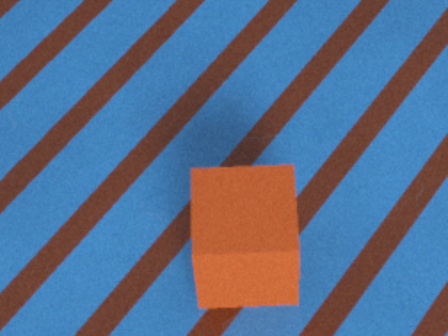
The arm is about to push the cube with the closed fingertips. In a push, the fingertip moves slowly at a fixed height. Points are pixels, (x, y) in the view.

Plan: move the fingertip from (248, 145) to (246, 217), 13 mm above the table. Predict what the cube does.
It slides along with almost no turn.
